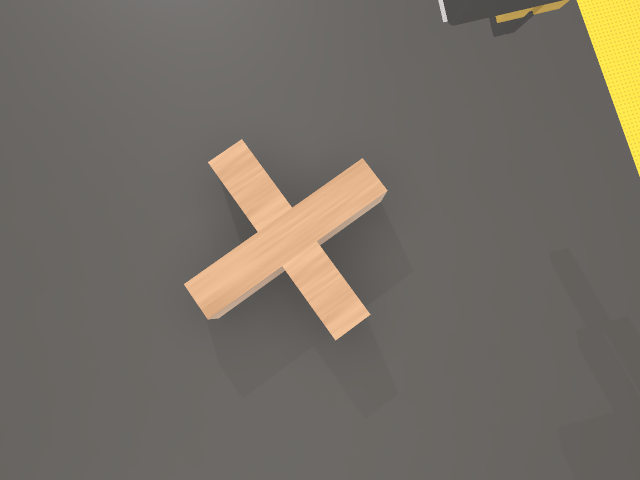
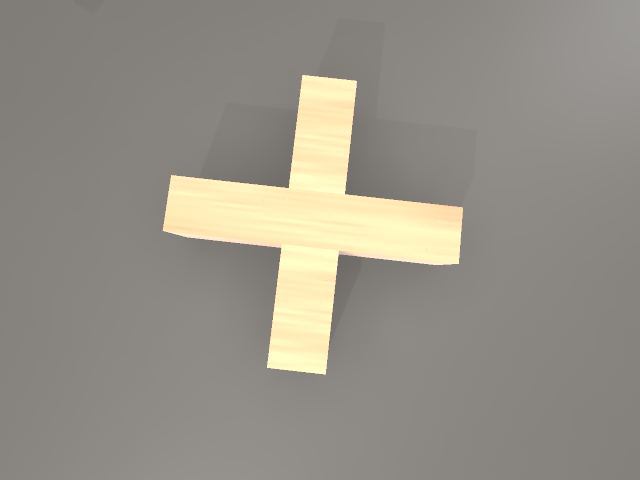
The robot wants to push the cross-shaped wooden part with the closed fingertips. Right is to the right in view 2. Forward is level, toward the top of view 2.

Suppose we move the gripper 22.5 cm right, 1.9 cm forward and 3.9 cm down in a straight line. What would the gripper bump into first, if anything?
Nothing
